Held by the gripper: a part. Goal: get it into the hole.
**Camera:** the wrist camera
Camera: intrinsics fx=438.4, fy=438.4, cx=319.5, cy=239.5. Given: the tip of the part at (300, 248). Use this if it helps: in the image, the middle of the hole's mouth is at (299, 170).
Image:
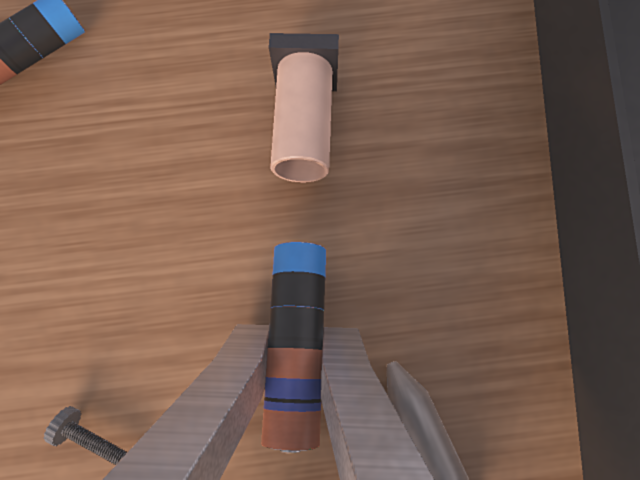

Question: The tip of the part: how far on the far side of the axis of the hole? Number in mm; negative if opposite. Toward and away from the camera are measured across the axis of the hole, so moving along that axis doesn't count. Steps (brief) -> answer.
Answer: Leading end at (300, 248), hole at (299, 170)
Gap along the axis ≈ 23.8 mm
Pushed straight in, it lands at (304, 169)
Its miss has a component of 1.3 px towards the camera
Scale that way ≈ 1.48 px/mm
Offset = 1.3 / 1.48 = 0.9 mm
Answer: -0.9
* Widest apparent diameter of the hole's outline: 50 px
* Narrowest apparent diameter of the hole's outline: 22 px
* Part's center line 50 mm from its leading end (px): (290, 446)
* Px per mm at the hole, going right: 3.4
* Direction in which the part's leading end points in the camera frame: [0.04, -0.96, 0.28]
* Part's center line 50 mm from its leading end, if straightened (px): (290, 446)
